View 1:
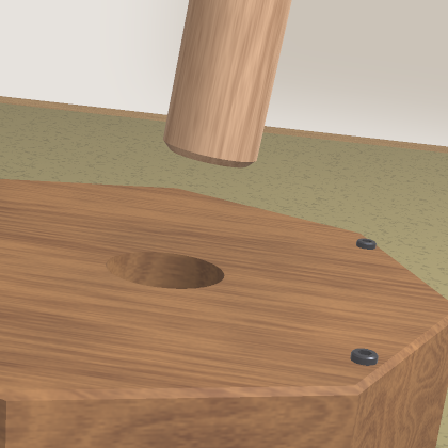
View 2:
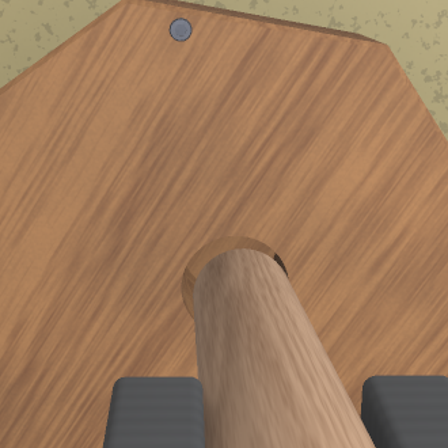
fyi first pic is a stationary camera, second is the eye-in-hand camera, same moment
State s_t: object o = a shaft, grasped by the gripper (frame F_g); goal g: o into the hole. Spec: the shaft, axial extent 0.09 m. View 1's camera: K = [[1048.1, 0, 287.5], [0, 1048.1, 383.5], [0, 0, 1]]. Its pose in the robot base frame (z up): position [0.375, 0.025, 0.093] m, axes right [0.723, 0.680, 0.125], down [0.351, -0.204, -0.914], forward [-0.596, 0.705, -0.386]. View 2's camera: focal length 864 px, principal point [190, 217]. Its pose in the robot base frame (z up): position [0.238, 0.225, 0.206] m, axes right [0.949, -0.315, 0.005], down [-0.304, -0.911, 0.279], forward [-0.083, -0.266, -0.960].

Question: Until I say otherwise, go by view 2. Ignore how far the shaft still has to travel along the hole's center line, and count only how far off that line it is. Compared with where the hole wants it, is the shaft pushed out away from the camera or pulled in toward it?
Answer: Pulled in

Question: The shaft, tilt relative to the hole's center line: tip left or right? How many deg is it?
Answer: Left, 1.5°

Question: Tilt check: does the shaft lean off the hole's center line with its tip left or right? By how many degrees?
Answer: Left, 1.5°

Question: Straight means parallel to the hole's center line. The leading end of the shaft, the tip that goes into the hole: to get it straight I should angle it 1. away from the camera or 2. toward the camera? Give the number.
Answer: 2
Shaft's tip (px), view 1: [208, 156]
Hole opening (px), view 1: [165, 269]
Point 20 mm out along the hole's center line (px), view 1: [174, 168]
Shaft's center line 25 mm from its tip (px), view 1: [236, 22]
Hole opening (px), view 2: [235, 287]
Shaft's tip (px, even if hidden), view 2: [241, 294]
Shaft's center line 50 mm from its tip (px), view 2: [268, 392]
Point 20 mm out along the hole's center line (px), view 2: [240, 324]
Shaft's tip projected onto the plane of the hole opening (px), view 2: [234, 256]
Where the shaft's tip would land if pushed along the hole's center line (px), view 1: [198, 268]
